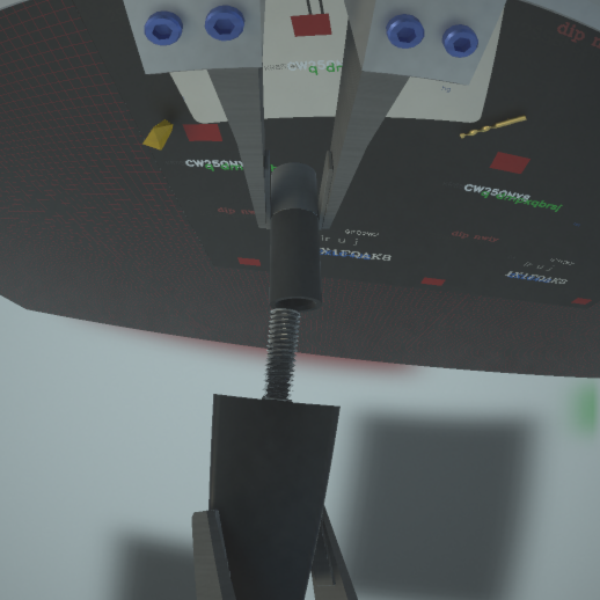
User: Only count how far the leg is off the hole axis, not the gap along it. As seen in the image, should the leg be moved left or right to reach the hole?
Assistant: Right

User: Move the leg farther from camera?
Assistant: No

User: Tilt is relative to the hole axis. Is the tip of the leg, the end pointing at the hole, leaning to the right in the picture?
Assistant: Yes

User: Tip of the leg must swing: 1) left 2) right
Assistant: 1

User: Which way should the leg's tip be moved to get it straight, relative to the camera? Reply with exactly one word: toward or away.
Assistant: away
